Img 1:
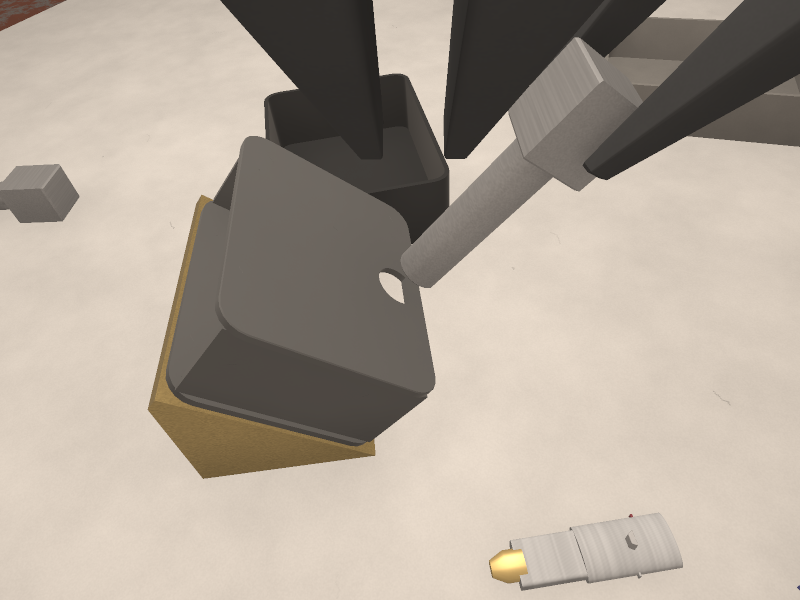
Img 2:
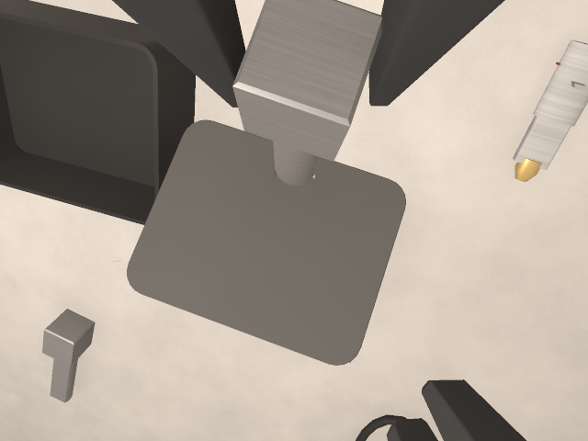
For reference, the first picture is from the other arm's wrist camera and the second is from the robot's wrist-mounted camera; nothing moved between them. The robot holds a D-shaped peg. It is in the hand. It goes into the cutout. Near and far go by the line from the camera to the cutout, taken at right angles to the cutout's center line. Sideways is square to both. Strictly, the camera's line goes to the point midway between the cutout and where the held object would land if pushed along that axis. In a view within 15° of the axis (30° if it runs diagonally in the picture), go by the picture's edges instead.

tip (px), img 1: (417, 271)
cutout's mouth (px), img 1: (397, 285)
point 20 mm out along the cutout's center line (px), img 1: (425, 256)
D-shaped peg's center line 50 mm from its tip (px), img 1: (497, 194)
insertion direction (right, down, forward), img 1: [-0.60, 0.59, 0.54]
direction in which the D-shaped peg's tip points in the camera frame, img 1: [-0.57, 0.54, 0.62]
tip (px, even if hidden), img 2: (295, 165)
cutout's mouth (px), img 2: (294, 176)
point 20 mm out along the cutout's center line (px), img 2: (293, 163)
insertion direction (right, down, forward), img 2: [0.03, 0.19, 0.98]
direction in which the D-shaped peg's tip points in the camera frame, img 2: [-0.04, 0.12, 0.99]
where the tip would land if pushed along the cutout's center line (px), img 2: (296, 173)
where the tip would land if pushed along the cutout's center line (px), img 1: (400, 287)
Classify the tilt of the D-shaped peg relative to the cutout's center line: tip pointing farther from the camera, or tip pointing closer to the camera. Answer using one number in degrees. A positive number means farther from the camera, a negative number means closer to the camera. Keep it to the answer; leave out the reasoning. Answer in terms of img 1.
5.5
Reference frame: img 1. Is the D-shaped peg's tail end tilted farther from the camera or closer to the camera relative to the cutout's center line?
closer
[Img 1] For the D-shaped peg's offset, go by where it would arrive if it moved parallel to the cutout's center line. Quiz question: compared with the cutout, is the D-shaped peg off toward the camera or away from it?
Away from it
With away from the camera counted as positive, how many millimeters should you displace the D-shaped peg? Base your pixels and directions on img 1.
-0.8 mm
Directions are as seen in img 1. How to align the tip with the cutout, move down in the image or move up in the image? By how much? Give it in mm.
up, 1.7 mm
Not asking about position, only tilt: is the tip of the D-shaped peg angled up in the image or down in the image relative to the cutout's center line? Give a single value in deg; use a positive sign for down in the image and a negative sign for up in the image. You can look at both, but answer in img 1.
-0.7
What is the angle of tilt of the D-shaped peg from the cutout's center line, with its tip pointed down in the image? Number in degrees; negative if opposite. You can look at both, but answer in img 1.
-0.7
